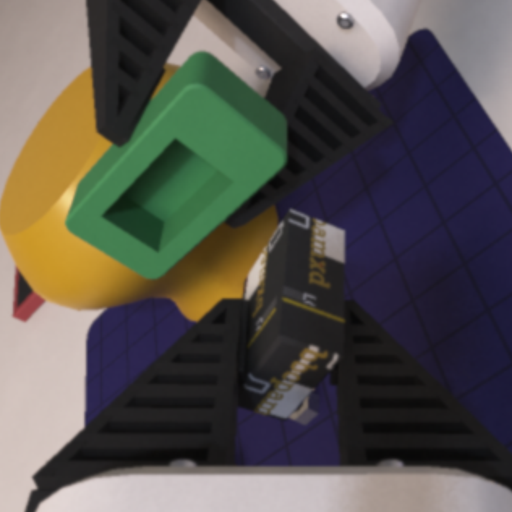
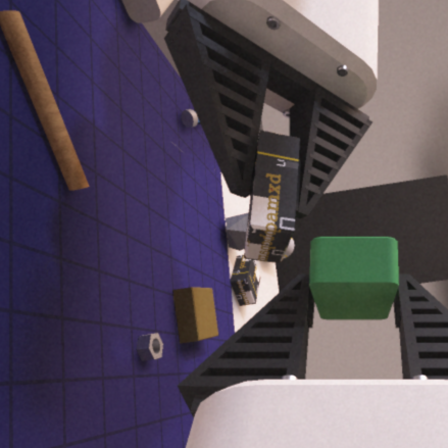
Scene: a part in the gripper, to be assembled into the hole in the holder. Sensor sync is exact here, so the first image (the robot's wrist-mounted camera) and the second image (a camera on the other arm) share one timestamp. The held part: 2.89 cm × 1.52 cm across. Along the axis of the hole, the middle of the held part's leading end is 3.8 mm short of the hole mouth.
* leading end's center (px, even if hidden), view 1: (292, 254)
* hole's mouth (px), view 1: (166, 199)
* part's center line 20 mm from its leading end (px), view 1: (288, 311)
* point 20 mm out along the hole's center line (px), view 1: (155, 252)
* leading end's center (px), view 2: (267, 247)
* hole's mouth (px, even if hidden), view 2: (354, 266)
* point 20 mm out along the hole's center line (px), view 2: (354, 220)
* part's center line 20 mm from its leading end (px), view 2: (271, 201)
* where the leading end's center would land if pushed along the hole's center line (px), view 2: (266, 256)
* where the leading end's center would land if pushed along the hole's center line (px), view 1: (292, 245)
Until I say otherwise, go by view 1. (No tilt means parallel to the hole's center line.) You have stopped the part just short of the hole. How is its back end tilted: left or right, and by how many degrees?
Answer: Left, 3°
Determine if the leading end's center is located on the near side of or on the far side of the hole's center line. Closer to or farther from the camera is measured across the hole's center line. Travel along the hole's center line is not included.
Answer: far side
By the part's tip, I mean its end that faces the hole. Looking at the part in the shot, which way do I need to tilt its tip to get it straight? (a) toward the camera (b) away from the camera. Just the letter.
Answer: b
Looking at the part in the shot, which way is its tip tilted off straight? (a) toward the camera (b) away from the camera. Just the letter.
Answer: a
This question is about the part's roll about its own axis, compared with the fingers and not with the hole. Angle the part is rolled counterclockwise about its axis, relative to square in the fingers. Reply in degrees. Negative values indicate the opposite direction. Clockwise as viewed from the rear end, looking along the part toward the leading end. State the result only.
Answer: -25
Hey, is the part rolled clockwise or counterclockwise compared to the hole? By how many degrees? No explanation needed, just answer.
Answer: 18° counterclockwise
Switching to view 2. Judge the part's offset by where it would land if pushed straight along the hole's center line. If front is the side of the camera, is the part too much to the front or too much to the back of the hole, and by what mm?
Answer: Too much to the front, 8 mm.
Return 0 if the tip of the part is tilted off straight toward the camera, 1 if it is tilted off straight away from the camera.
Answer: 0
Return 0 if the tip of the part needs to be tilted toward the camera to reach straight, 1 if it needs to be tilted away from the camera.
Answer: 1
